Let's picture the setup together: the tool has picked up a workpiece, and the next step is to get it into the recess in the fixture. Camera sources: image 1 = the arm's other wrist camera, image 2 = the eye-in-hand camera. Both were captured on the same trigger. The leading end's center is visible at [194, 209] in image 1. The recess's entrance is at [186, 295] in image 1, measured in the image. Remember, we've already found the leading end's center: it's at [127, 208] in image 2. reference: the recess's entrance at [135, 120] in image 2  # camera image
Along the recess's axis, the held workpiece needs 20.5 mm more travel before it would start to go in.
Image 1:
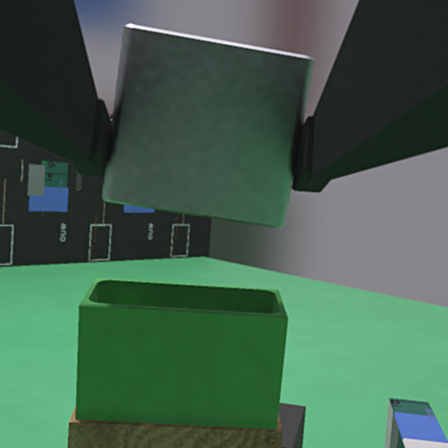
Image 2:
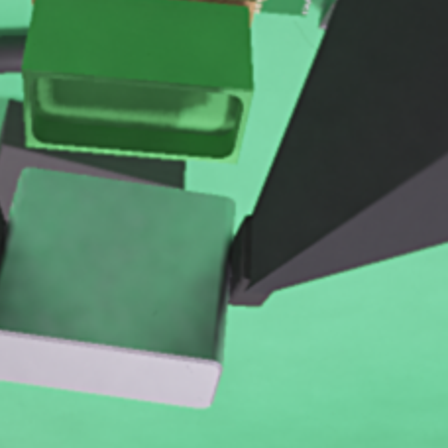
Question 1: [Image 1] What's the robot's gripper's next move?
Swing the workpiece's rear end 4.9° left, pivoting on its leading end. Shift the workpiece 0.0005 m left and 0.0054 m towards the camera. Then slide it straight in.
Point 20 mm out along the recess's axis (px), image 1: [191, 215]
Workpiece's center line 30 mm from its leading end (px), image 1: [213, 85]
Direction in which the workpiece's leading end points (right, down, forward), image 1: [-0.17, 0.97, 0.20]
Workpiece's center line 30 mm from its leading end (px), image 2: [105, 328]
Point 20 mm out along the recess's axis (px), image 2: [131, 188]
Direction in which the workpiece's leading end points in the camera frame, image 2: [0.11, -0.83, 0.54]
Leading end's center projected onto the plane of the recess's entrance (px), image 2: [131, 139]
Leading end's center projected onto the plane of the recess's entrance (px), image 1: [189, 289]
